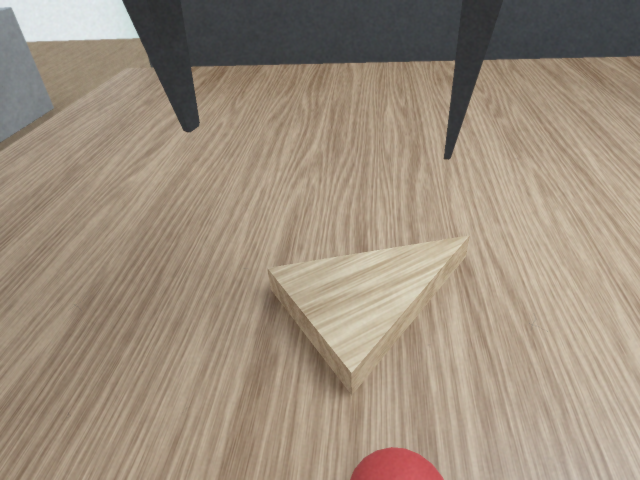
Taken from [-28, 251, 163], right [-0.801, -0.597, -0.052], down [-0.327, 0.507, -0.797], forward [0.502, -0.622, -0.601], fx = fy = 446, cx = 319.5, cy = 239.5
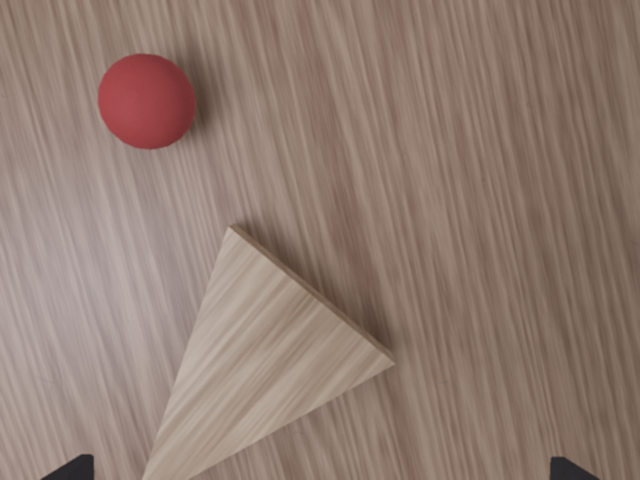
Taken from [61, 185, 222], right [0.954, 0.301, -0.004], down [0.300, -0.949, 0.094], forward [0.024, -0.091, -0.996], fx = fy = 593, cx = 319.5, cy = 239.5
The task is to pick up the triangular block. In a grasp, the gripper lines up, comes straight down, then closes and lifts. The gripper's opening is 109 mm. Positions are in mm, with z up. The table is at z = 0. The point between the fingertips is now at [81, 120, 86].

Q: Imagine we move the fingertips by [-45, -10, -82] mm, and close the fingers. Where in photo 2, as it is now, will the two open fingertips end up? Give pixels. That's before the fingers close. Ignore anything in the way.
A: [57, 355] and [345, 356]

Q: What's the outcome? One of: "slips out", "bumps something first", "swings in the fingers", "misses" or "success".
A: bumps something first
